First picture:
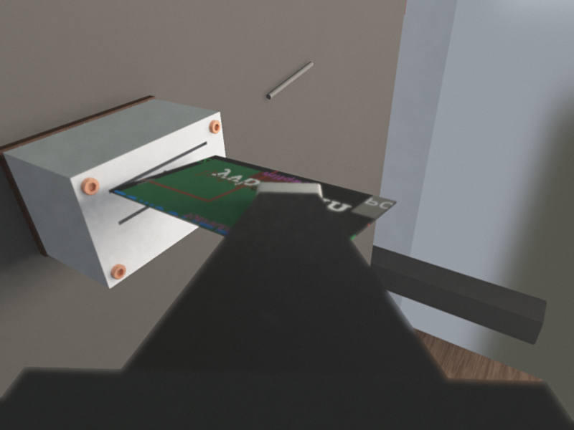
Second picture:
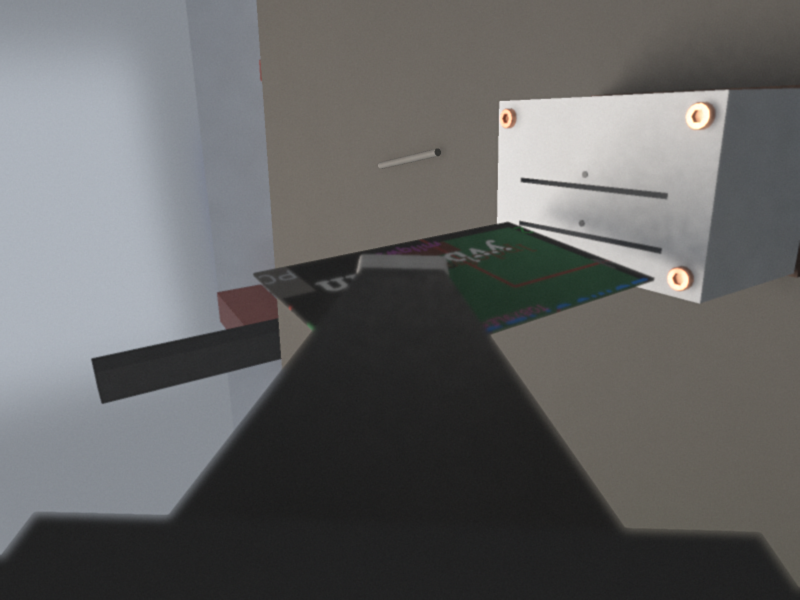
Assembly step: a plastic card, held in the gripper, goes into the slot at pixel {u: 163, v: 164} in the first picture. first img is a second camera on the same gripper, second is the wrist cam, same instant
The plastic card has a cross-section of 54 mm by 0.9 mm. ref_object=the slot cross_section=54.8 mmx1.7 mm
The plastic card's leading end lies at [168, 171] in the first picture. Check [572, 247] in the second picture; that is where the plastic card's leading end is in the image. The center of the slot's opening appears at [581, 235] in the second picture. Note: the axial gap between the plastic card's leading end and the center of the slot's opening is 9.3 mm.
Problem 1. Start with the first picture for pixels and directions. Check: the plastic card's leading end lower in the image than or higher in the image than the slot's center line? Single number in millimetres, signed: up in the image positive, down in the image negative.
-1.9

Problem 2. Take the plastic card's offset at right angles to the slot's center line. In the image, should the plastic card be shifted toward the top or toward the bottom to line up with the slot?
Toward the top

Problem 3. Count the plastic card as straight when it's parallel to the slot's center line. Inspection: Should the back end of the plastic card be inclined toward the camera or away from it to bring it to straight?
The back end should be inclined 2° away from the camera.

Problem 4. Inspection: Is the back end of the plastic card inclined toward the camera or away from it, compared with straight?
The back end is inclined 2° toward the camera.

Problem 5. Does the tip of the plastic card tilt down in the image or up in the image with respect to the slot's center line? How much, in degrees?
0°

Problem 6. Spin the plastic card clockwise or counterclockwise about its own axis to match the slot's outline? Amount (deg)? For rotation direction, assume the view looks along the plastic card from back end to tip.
Counterclockwise, 8°

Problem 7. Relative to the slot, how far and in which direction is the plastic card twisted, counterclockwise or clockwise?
It's twisted 8° clockwise.

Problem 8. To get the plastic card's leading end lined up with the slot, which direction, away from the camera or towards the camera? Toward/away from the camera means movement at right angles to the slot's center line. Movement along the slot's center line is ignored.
Away

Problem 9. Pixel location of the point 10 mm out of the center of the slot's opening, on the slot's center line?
[179, 169]

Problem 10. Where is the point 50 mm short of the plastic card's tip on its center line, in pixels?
[266, 201]

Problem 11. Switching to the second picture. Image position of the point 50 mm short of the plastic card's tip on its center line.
[433, 282]

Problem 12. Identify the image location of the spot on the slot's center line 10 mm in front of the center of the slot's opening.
[557, 239]

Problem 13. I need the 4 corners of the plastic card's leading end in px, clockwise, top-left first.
[511, 222], [650, 275], [649, 278], [511, 225]

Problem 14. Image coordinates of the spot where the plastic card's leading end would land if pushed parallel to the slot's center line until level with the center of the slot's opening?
[595, 242]

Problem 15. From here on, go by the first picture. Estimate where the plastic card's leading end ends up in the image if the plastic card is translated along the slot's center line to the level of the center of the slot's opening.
[152, 166]

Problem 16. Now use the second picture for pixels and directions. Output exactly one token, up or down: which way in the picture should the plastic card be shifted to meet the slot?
up

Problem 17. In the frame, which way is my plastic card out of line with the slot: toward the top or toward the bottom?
bottom
